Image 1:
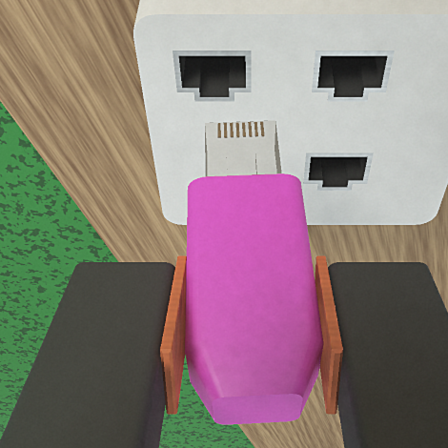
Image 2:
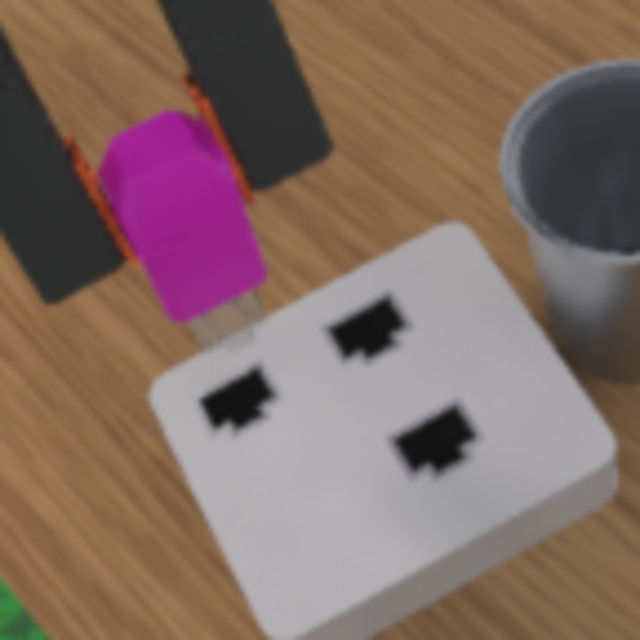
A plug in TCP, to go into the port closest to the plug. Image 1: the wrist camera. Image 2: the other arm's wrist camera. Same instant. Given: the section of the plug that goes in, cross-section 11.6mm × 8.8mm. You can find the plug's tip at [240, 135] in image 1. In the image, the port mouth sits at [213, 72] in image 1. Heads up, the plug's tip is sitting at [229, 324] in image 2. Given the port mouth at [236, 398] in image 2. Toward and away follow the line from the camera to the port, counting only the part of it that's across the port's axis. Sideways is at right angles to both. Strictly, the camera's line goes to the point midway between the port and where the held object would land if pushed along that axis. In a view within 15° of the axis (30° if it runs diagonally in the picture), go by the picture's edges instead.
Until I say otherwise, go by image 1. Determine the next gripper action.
Tilt the plug's tail end 3° left, pivoting on its tip. Shift the plug 5 mm left and 2 mm farther from the camera. Then push it straight in.
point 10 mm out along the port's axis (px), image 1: [210, 105]
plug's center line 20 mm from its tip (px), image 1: [246, 227]
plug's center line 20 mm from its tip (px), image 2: [200, 257]
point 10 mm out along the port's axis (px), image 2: [219, 372]
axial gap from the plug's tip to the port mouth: 19 mm
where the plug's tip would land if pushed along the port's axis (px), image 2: [260, 378]
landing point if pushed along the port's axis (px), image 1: [241, 66]
